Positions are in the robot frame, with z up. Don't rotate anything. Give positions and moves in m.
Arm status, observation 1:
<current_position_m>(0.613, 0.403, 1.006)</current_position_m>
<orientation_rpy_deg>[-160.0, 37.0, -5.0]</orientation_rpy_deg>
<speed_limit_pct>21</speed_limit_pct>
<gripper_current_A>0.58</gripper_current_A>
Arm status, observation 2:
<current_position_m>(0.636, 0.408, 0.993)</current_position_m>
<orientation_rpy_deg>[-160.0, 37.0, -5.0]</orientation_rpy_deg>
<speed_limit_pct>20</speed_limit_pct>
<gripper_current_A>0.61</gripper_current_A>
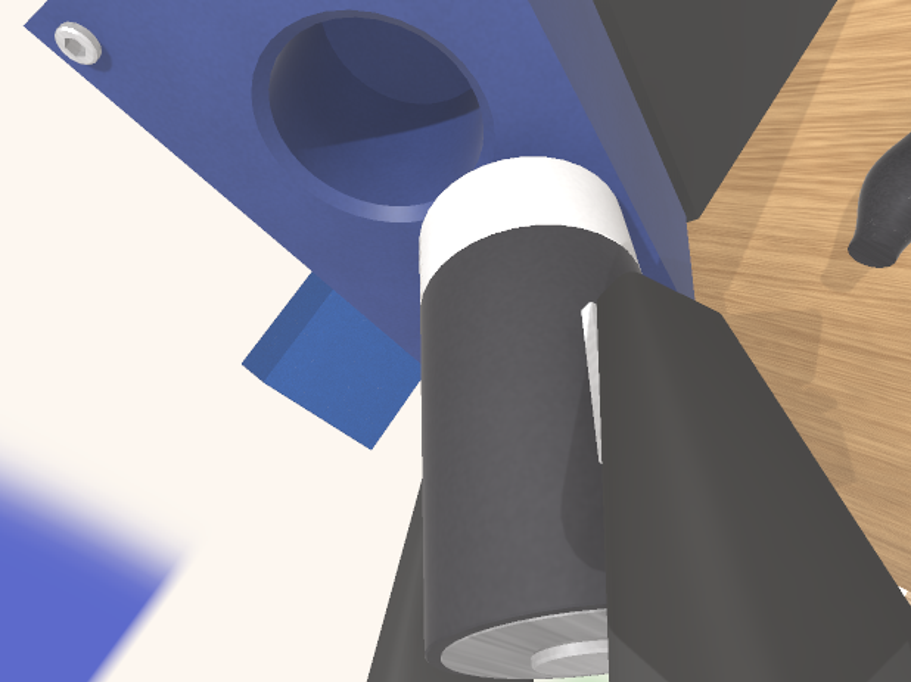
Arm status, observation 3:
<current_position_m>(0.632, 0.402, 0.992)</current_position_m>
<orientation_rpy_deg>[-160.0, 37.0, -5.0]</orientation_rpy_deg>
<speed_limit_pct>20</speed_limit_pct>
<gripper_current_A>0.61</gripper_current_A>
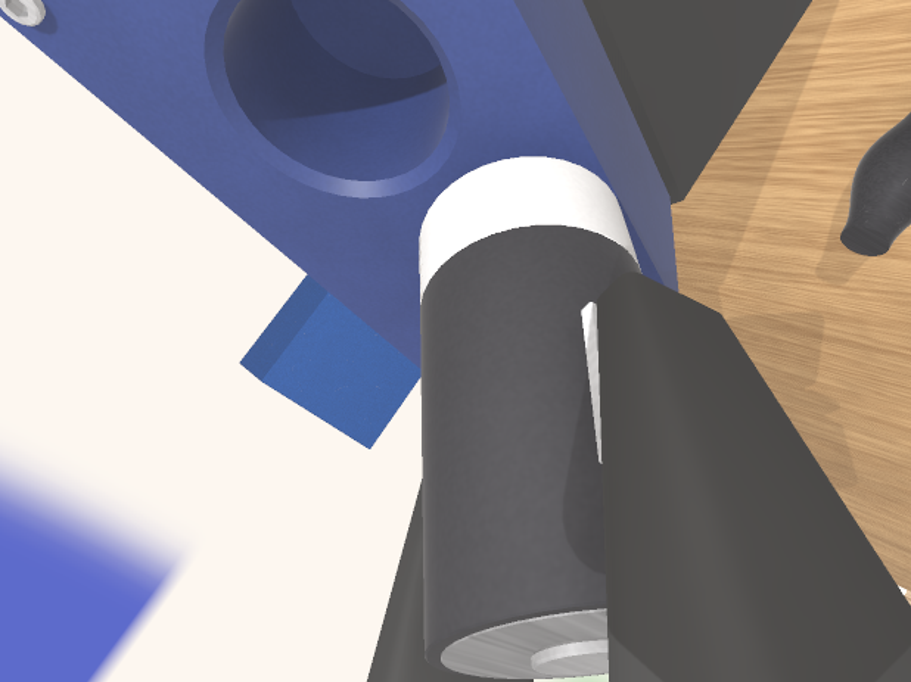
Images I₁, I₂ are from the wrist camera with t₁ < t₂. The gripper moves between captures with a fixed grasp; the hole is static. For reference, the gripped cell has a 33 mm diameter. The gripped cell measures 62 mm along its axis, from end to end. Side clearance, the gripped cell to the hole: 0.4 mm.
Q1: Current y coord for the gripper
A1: 0.402
